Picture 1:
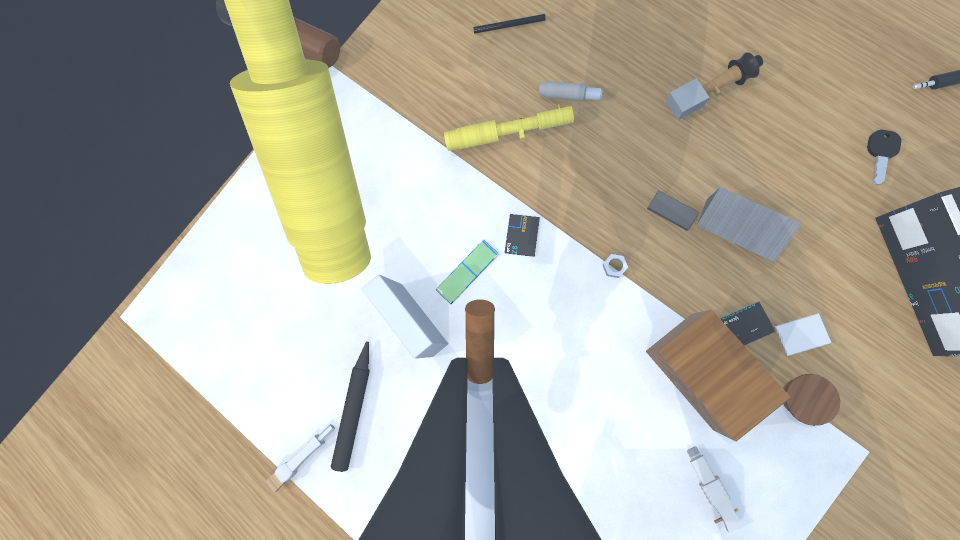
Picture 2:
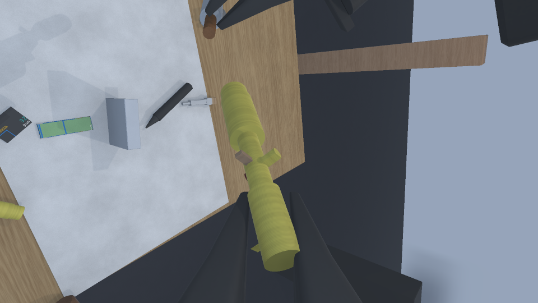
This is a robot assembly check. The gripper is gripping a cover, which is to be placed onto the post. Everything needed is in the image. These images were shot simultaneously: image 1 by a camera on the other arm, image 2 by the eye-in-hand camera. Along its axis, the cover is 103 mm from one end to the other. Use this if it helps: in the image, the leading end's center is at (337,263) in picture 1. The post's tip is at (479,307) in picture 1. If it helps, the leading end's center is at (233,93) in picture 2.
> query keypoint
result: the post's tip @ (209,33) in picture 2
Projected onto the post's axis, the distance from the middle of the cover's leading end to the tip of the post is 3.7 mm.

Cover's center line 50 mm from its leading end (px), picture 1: (264,25)
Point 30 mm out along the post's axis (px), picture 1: (479,170)
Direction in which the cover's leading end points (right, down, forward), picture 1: [0.07, 0.78, 0.62]
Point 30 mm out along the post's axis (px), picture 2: (205,61)
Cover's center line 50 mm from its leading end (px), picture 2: (251,150)
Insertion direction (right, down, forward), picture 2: [-0.09, -0.69, 0.71]
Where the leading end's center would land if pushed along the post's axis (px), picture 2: (233,89)
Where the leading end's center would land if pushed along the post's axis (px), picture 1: (339,277)
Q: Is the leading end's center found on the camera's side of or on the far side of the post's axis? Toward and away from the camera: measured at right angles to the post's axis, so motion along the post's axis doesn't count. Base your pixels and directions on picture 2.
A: Far side
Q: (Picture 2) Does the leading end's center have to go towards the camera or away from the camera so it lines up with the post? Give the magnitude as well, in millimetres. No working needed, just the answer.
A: Towards, 31 mm
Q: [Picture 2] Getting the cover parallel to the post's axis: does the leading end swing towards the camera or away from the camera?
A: Towards
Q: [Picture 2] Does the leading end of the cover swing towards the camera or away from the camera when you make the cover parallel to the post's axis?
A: Towards
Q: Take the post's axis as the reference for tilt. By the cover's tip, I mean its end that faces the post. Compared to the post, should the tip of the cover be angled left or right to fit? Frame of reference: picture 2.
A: Right.
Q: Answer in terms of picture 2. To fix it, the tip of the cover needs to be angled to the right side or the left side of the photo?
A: It needs to be angled to the right side.
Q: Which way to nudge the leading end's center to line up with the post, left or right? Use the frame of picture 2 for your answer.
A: Left
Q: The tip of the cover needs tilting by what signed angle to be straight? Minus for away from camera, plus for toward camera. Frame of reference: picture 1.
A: +7°
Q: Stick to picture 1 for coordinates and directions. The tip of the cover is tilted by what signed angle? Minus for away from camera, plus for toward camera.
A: -7°
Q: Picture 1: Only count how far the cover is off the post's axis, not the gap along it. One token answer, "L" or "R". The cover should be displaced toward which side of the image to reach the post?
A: R
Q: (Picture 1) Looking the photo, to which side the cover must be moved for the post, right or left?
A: Right
